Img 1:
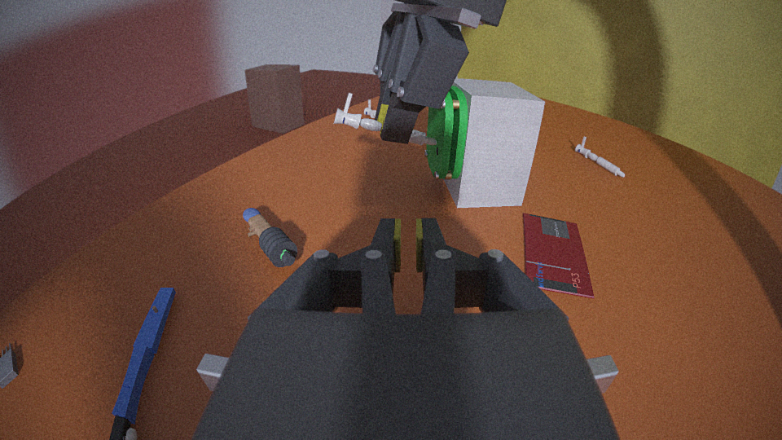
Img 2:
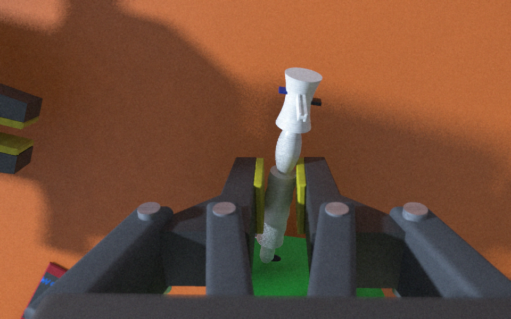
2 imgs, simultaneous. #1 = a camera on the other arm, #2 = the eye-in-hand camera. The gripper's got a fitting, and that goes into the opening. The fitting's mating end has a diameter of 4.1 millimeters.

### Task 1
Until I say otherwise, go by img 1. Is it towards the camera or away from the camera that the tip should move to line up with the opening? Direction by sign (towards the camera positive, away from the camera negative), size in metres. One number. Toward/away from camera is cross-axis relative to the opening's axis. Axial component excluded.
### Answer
-0.005

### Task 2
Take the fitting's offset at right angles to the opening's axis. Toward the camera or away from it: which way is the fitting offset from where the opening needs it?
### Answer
Toward

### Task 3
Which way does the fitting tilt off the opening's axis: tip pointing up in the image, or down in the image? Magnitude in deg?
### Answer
down, 15.8°

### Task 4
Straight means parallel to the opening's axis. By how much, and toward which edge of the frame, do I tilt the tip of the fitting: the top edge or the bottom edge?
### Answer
15.8° toward the top edge

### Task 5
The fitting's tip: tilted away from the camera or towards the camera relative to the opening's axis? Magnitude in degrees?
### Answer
away, 6.1°

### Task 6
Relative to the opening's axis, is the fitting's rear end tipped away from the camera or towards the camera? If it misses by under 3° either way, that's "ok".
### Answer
towards

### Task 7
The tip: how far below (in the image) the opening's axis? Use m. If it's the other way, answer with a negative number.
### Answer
-0.005

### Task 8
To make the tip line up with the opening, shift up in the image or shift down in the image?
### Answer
down
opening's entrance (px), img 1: [437, 151]
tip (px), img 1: [435, 142]
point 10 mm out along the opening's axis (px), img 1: [420, 151]
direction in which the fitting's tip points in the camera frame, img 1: [0.95, 0.20, 0.24]
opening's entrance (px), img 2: [272, 257]
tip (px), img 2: [265, 260]
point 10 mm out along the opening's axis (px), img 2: [277, 226]
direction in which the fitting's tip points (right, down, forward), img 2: [-0.14, 0.85, 0.51]
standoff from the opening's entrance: 0.002 m
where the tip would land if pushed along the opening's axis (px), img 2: [264, 266]
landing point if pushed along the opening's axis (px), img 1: [439, 142]

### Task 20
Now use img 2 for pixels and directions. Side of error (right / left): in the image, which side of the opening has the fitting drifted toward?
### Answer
Left

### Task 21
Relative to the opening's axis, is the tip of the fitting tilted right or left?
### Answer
left

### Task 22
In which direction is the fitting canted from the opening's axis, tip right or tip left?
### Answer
left
